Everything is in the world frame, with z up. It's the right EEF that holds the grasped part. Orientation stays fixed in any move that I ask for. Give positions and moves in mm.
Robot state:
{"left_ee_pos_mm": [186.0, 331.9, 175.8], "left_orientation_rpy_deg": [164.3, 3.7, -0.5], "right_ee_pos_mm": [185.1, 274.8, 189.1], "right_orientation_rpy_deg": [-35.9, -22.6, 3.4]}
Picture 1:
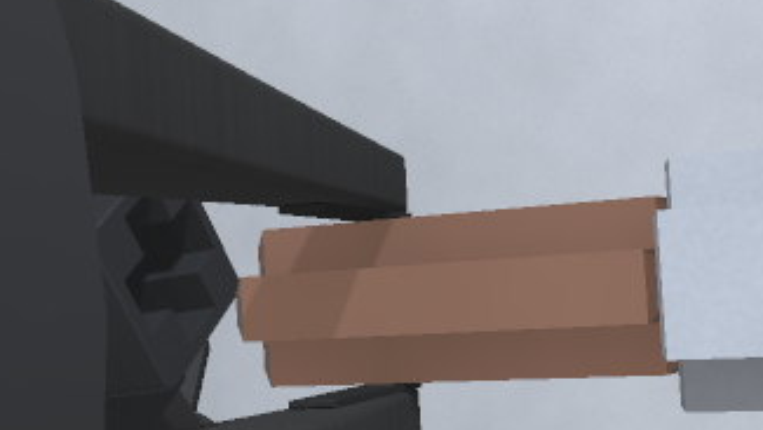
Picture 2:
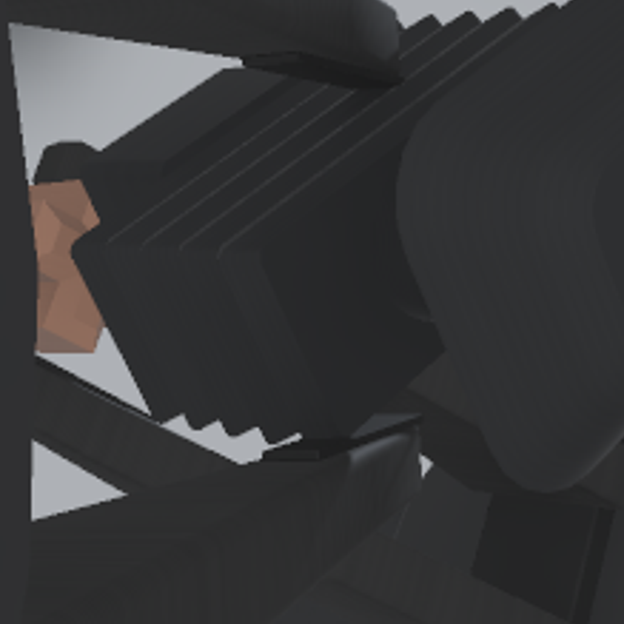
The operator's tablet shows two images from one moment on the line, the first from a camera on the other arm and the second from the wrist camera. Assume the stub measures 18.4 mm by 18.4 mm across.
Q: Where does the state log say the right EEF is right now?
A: [185.1, 274.8, 189.1]
